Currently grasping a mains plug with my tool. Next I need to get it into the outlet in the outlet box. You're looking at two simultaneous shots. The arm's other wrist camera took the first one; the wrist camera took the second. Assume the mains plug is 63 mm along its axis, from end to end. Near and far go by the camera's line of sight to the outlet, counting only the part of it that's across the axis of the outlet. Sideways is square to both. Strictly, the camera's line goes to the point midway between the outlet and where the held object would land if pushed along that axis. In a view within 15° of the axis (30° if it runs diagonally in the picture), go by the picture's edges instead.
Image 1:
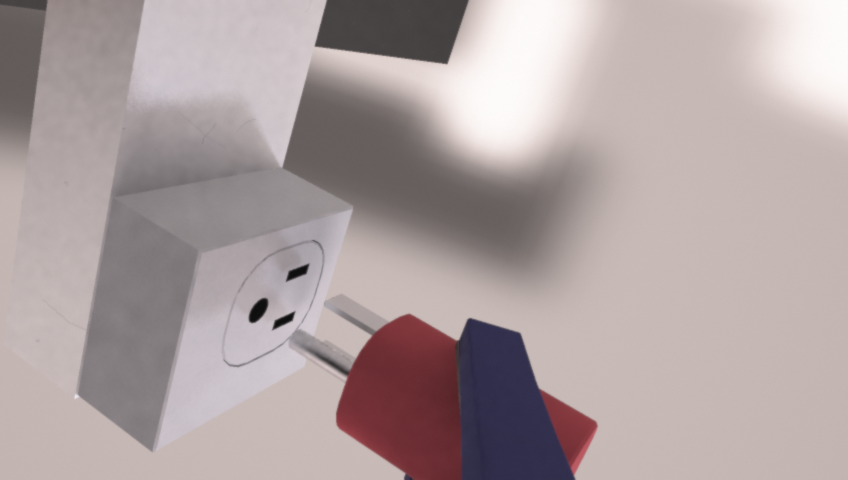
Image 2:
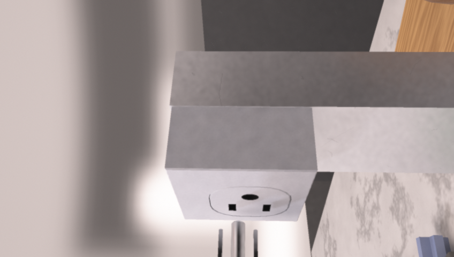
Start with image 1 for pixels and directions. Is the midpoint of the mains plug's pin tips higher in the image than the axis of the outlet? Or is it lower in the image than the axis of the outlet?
lower
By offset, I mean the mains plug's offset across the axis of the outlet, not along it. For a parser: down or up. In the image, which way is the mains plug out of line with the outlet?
down
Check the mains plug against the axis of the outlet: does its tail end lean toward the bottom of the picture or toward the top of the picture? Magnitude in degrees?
0°
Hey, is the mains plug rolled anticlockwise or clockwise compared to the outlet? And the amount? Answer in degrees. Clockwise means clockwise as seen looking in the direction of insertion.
1° clockwise
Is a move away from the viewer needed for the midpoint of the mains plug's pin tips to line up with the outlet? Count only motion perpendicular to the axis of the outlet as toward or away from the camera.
no
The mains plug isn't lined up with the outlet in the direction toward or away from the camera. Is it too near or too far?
Too far
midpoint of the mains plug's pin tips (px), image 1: (310,329)
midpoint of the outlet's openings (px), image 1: (276,303)
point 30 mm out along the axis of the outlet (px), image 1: (387,372)
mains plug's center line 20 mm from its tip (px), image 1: (383,374)
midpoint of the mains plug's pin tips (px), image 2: (238,227)
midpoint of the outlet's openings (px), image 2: (249,203)
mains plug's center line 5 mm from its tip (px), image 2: (238,241)
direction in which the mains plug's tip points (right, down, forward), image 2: [0.03, -0.86, 0.50]
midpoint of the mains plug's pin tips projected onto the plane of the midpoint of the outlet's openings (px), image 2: (238,206)
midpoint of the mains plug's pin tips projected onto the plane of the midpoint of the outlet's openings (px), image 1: (284,313)
